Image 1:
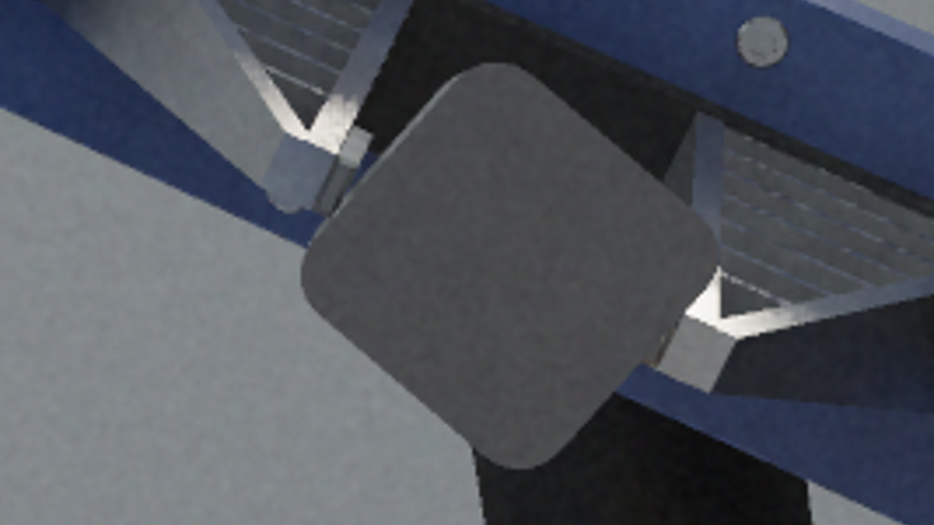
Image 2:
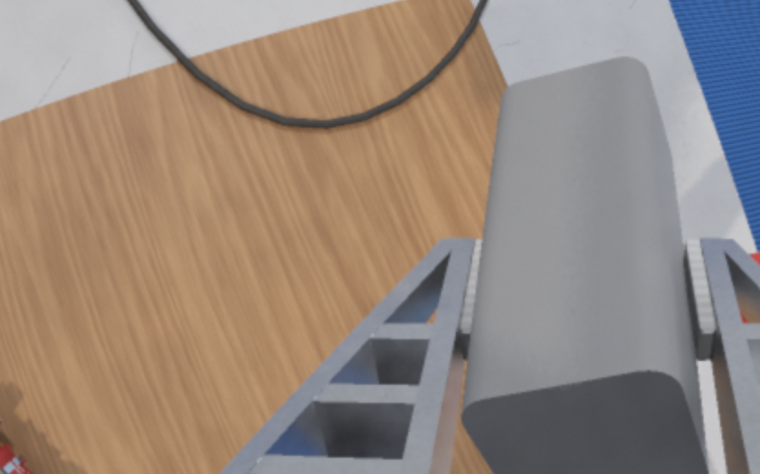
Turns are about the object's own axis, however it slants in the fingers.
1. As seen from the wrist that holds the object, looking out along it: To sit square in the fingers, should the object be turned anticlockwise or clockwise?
Clockwise

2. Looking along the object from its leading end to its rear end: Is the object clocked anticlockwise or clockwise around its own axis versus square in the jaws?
Clockwise

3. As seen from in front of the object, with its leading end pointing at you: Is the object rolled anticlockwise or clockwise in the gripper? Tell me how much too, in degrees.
15.9° clockwise
